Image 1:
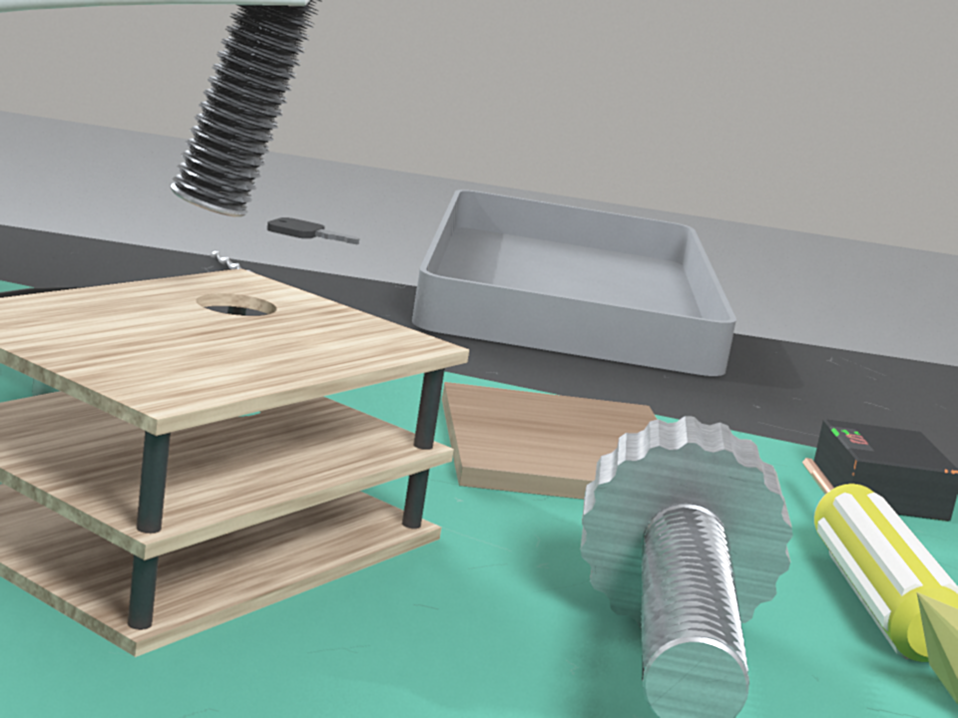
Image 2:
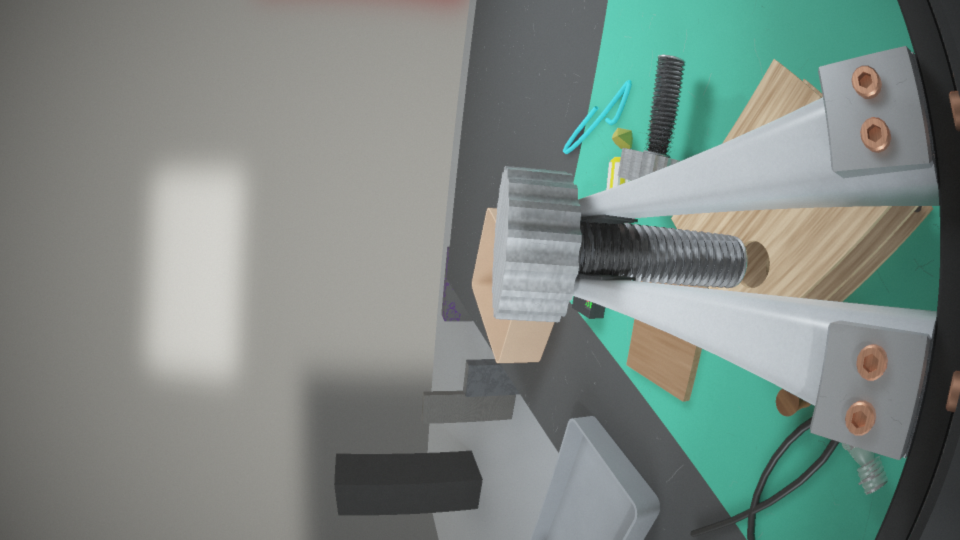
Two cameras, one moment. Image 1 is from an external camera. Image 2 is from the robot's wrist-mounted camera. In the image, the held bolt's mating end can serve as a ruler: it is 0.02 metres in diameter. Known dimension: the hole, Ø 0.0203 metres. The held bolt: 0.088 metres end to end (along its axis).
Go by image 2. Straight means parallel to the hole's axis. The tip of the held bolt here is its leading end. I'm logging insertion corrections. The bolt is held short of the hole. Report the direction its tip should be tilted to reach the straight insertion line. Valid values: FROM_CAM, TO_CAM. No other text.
FROM_CAM
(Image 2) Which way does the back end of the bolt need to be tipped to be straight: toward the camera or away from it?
The back end needs to be tipped toward the camera.
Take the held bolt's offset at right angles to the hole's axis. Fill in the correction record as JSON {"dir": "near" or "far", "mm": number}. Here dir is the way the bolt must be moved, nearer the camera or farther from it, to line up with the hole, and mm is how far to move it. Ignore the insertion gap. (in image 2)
{"dir": "far", "mm": 10}
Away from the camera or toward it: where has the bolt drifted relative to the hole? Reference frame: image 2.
Toward it
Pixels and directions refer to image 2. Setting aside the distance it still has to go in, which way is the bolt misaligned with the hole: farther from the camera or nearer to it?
Nearer
